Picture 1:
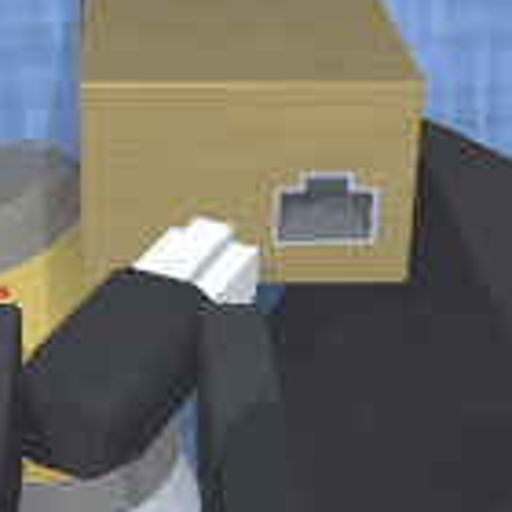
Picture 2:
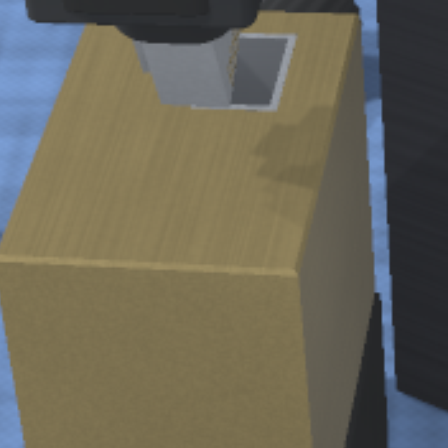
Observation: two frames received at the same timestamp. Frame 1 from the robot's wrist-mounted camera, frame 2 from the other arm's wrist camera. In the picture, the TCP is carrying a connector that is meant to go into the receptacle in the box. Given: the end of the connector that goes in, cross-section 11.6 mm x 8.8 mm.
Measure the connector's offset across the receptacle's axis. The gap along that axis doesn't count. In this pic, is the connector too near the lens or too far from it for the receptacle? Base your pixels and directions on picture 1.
Too near
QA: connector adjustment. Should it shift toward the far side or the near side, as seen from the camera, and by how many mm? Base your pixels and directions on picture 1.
Far side, 4.0 mm
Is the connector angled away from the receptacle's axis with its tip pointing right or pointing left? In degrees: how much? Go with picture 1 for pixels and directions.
right, 27.0 deg
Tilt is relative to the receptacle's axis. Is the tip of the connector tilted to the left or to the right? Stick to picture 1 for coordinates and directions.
The tip is tilted to the right.
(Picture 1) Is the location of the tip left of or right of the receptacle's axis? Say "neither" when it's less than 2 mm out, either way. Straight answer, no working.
left
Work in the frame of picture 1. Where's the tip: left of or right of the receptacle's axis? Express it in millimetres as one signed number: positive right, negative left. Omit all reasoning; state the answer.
-15.0
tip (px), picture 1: [214, 259]
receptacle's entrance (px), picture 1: [325, 216]
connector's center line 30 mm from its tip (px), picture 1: [102, 386]
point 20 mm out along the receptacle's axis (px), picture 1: [348, 292]
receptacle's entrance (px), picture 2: [244, 71]
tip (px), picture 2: [203, 53]
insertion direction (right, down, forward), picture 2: [0.10, 0.80, 0.59]
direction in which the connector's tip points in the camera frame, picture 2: [0.15, 0.43, 0.89]
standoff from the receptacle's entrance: 12.6 mm
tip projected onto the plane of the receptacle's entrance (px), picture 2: [214, 159]
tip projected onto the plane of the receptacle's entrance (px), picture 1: [208, 213]
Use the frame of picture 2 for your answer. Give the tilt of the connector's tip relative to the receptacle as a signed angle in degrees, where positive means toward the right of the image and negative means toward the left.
+4.7°
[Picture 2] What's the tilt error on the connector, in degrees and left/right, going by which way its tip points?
4.7° right
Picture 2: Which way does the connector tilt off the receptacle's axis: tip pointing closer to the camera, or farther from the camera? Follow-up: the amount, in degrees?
farther, 27.2 deg
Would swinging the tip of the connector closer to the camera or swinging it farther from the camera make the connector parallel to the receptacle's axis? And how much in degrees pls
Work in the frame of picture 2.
closer, 27.2 deg
